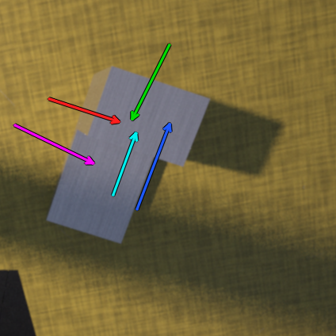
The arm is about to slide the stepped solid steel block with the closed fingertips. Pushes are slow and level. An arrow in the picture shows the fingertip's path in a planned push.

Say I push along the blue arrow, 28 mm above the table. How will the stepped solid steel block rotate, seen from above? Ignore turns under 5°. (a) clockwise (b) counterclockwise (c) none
b
